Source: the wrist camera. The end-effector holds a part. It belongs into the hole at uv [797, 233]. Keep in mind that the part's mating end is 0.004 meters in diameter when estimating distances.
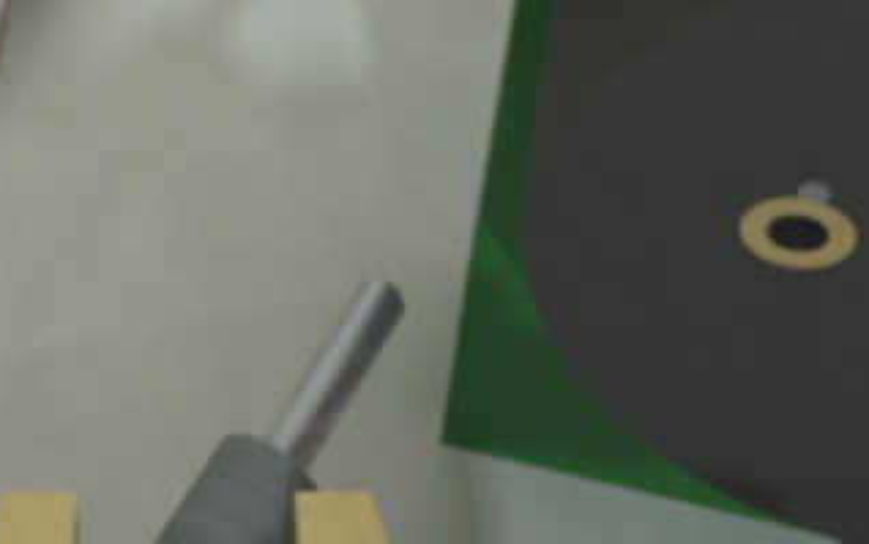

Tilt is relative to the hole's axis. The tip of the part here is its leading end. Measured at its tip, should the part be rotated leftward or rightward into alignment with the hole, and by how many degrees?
Leftward, 18°

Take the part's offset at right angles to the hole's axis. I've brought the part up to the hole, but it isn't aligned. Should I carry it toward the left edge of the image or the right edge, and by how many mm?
The right edge, 29 mm

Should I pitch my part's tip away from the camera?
No.

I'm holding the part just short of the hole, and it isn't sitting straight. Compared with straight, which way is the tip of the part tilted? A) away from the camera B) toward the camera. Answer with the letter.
A

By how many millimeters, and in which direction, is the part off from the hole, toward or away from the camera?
14 mm away from the camera

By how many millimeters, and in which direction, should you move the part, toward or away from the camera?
14 mm toward the camera

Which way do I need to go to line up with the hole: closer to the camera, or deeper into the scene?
Closer to the camera.
